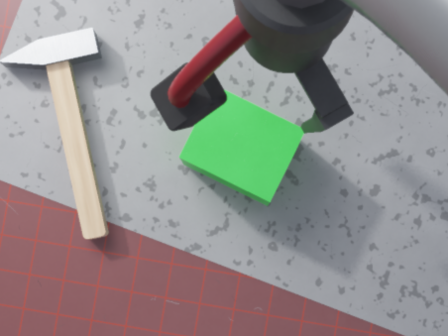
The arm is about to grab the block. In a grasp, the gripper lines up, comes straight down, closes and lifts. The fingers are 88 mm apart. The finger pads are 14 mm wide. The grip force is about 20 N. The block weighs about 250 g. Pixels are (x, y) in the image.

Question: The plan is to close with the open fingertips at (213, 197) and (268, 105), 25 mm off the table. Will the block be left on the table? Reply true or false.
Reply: false
